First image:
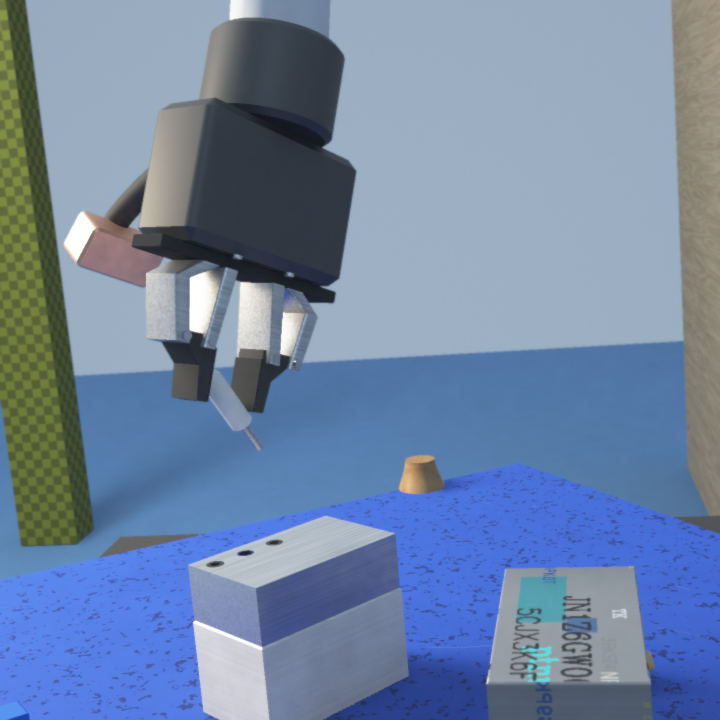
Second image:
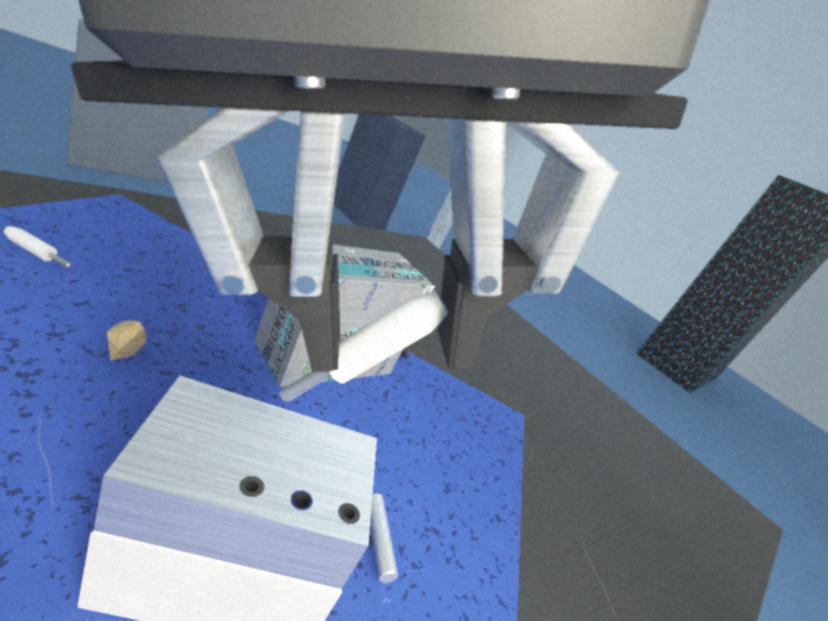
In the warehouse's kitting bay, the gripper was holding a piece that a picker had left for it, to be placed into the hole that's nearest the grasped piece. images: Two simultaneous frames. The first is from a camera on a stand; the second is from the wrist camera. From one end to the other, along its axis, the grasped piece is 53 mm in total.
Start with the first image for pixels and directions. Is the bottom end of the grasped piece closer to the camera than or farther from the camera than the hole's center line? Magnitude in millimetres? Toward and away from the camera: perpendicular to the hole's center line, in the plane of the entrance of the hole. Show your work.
The first image: lower end at [260, 448], hole at [274, 542]
The second image: lower end at [283, 396], hole at [252, 486]
Let g be the gap along the axis, d the offset away from the first image's camera, and s the offset to the right in the first image
s ≈ -2.2 mm
In the first image it looks 45.0 mm out along the axis: 0.95 g + 0.32 d = 45.0
In the second image it looks 24.5 mm out along the axis: 0.63 g - 0.63 d + 0.46 s = 24.5
Solving: g = 45.6 mm, d = 5.1 mm
Final answer: farther, 5.1 mm

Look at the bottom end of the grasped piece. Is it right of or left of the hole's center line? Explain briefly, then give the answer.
Lower end at [260, 448], hole at [274, 542]
Gap along the axis ≈ 45.8 mm
Pushed straight in, it lands at [269, 539]
Its miss has a component of 4.7 px left
Scale that way ≈ 2.09 px/mm
Offset = 4.7 / 2.09 = 2.2 mm
Final answer: left

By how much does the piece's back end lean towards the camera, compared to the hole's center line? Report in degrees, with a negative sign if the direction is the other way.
25
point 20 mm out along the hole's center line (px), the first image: [270, 502]
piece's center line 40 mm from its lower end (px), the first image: [218, 390]
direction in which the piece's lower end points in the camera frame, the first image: [0.43, 0.71, 0.56]
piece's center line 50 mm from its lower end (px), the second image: [432, 307]
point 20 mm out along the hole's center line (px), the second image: [268, 445]
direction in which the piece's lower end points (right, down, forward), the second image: [-0.85, 0.51, 0.17]
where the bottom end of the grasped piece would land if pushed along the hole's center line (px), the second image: [243, 498]
